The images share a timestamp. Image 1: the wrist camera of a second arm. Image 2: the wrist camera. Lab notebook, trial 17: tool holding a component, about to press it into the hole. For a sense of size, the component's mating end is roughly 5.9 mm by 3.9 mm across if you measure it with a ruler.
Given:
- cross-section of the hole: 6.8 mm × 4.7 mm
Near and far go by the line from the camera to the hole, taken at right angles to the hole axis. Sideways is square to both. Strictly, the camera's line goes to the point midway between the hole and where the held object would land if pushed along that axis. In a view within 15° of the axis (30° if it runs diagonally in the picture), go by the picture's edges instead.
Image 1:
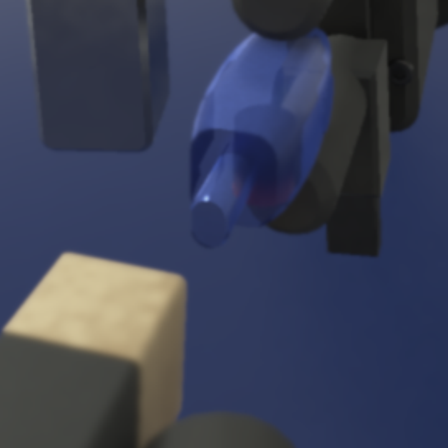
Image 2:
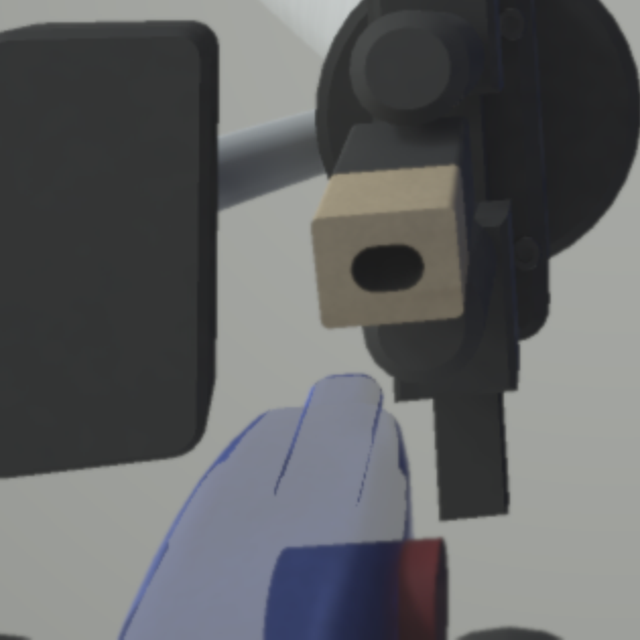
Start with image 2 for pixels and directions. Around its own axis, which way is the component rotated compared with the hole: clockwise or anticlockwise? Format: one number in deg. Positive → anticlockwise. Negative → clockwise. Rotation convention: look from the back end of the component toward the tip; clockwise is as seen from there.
-1
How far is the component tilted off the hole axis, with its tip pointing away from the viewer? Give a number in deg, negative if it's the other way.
0
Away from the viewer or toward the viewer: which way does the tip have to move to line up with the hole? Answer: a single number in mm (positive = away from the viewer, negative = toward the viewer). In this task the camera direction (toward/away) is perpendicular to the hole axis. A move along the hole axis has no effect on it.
-3.2
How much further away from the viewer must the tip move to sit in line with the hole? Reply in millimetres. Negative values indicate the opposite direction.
-3.2
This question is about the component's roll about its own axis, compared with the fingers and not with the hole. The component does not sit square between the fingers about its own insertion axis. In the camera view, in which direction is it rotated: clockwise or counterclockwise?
Counterclockwise
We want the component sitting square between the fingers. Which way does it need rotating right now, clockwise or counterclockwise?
It needs rotating clockwise, by 5°.
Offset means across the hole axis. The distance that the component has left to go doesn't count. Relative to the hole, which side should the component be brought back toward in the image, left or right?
Right
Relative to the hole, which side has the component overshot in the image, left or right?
Left
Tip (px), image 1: [208, 224]
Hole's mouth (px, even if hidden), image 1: [121, 333]
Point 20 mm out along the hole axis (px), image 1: [197, 206]
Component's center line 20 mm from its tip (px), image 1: [259, 129]
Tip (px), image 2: [347, 393]
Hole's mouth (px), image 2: [387, 268]
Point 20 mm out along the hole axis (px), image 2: [354, 398]
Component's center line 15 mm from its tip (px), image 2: [307, 528]
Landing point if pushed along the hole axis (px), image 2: [373, 297]
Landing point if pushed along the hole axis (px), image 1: [152, 323]
